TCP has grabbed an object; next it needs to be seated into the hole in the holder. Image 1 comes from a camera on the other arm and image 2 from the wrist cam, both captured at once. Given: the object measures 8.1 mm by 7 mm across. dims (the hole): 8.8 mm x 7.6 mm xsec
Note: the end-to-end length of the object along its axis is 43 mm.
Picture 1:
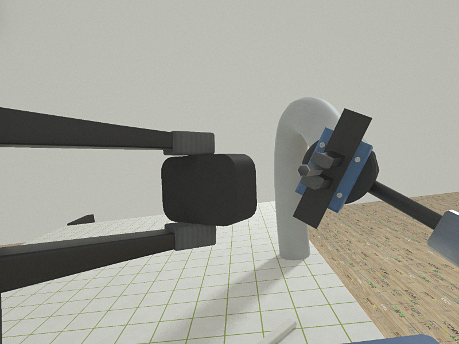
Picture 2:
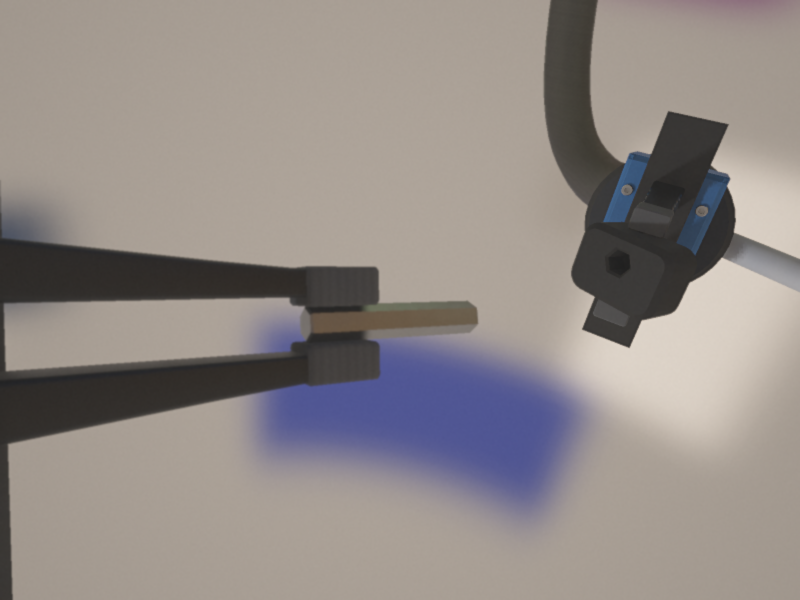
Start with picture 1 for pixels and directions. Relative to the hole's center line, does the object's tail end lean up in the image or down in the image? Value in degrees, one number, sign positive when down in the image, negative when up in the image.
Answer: +1
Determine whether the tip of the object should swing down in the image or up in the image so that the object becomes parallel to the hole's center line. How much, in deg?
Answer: Down, 1 deg
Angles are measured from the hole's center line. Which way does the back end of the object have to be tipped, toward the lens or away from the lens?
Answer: Toward the lens
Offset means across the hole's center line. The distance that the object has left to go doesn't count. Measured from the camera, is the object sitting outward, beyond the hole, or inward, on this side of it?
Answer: Inward
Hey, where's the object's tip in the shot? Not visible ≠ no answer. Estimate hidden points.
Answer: [303, 170]
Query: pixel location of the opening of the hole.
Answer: [221, 193]
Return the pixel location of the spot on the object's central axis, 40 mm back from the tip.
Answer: [316, 169]
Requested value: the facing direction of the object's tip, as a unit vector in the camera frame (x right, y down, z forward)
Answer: [-0.46, 0.02, -0.89]
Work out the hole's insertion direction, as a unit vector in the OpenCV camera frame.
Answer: [-0.55, 0.05, -0.83]
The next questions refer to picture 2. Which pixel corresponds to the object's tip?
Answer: [470, 316]
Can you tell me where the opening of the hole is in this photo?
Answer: [617, 262]
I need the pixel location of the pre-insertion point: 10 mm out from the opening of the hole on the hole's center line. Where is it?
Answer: [600, 264]
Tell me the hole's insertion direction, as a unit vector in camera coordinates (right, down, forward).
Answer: [0.82, -0.10, 0.57]
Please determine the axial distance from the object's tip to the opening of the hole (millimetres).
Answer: 73.2 mm
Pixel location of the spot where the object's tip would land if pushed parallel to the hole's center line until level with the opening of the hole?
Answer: [634, 290]
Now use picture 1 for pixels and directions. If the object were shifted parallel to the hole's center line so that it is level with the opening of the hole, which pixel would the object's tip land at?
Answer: [239, 178]
